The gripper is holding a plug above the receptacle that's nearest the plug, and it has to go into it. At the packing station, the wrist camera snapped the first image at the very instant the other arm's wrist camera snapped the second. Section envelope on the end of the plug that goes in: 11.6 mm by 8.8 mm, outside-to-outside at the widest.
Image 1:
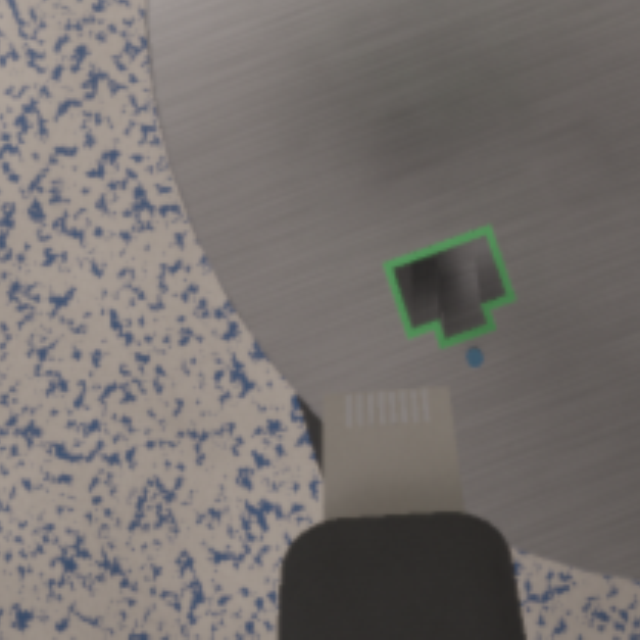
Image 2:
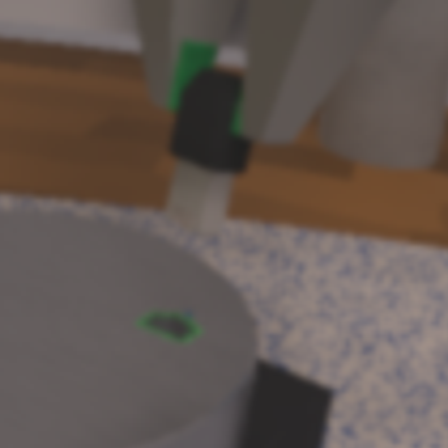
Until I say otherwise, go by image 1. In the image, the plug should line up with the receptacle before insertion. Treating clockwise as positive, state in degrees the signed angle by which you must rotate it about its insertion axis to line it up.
-16°

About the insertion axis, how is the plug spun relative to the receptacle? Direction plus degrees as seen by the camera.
CW 16°
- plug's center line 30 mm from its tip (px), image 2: [220, 97]
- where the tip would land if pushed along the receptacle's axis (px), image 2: [180, 341]
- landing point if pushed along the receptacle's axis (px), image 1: [392, 266]
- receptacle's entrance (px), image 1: [449, 281]

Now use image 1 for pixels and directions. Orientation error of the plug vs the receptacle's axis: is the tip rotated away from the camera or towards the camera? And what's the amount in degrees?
towards, 11°

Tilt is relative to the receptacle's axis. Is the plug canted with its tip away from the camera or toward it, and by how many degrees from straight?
Tip toward the camera, 11°
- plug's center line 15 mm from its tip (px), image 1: [397, 580]
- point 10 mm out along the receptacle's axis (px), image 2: [172, 290]
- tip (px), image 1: [388, 422]
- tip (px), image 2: [192, 227]
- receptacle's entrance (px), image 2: [168, 326]
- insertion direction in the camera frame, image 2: [-0.07, 0.81, 0.58]
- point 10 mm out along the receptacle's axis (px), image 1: [452, 327]

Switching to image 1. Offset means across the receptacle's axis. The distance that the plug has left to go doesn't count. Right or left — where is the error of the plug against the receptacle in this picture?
Left

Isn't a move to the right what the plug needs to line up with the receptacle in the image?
Yes
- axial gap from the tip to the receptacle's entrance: 29 mm

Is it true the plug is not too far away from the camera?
Yes
